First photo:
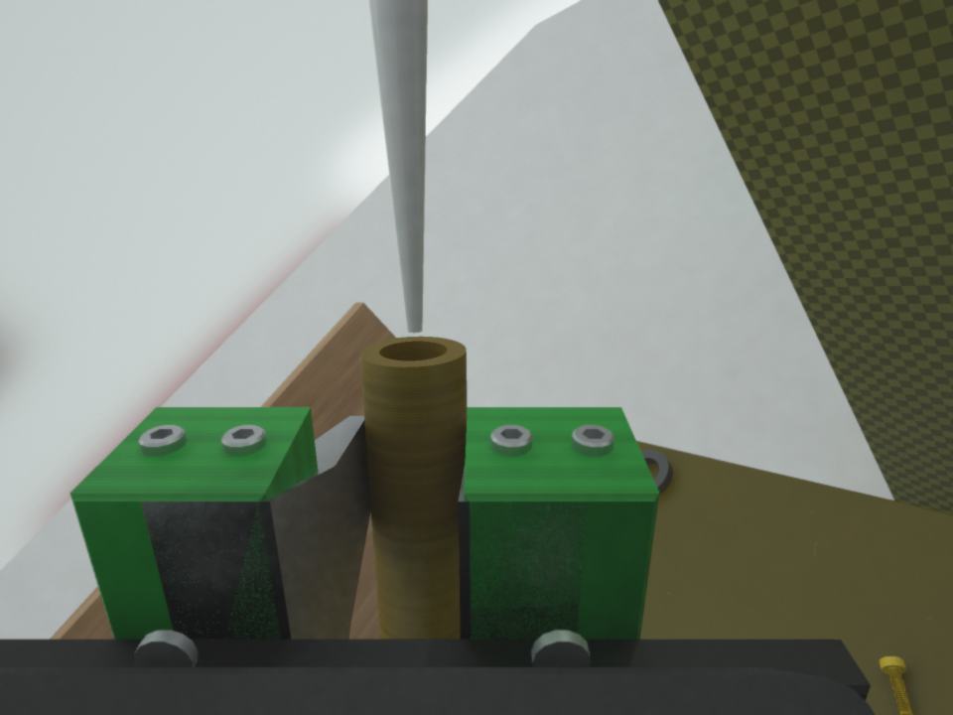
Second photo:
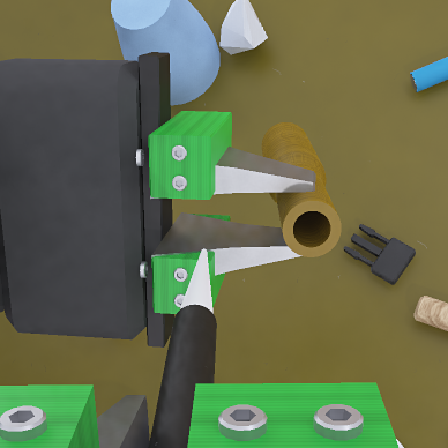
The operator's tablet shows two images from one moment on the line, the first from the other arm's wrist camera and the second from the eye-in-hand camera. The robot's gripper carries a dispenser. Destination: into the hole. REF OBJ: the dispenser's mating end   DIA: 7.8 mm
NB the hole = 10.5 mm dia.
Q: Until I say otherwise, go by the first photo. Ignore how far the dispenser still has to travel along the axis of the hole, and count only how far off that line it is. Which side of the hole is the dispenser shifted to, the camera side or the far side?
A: The camera side, 29.7 mm.

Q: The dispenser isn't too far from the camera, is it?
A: No, it isn't.
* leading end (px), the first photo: (415, 331)
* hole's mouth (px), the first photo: (413, 350)
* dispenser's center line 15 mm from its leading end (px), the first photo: (407, 182)
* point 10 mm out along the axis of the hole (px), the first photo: (410, 286)
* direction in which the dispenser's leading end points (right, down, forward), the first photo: [0.02, 0.96, 0.28]
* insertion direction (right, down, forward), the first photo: [0.01, 0.96, 0.29]
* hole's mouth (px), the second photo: (311, 229)
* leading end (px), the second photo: (204, 251)
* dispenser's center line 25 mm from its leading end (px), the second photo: (200, 282)
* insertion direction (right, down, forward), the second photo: [0.03, -0.38, 0.92]
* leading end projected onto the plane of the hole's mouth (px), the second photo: (205, 240)
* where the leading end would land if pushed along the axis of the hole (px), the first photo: (419, 428)
